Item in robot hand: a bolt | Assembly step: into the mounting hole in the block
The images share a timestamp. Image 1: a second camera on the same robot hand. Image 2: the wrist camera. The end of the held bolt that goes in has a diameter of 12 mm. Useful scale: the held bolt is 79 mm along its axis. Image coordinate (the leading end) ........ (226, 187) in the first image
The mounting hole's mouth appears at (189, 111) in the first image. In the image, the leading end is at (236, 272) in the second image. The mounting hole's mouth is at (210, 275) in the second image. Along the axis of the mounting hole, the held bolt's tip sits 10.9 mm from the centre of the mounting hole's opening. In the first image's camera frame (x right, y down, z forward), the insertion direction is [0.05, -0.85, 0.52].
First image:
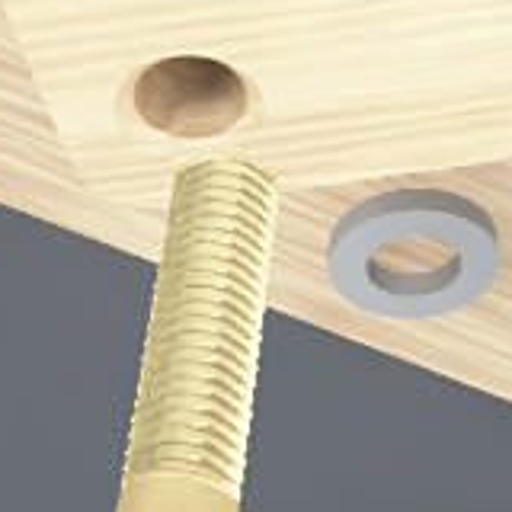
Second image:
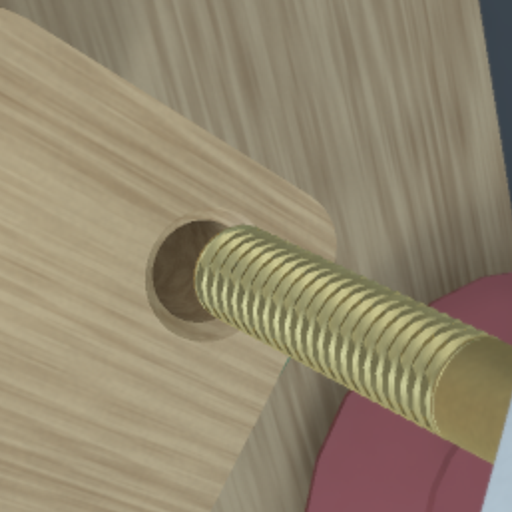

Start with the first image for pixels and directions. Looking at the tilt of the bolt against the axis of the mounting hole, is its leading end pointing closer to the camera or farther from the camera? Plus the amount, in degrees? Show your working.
Leading end at (226, 187)
30 mm back along its center line: (193, 410)
If it were straight, that would be at (216, 412)
The difference has a component of 0.4 px closer to the camera
At about 5.64 px/mm, that's 0.4 / 5.64 = 0.1 mm
Its rear end leans asin(0.1 / 30) = 0° that way
Final answer: 0 deg

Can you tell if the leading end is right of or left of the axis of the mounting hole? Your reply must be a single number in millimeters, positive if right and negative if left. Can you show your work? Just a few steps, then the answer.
Leading end at (226, 187), mounting hole at (189, 111)
Gap along the axis ≈ 10.9 mm
Pushed straight in, it lands at (229, 113)
Its miss has a component of 40.0 px right
Scale that way ≈ 8.86 px/mm
Offset = 40.0 / 8.86 = 4.5 mm
Final answer: 4.5

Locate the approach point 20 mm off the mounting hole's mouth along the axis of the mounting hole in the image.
(181, 248)

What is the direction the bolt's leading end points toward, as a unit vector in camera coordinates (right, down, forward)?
[0.13, -0.84, 0.52]

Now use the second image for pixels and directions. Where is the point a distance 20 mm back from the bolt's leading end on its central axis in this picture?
(344, 326)

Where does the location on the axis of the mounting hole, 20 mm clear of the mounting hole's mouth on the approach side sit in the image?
(303, 317)

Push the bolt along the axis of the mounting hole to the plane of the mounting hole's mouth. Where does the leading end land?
(187, 250)

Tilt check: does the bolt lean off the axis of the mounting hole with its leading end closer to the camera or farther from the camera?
closer
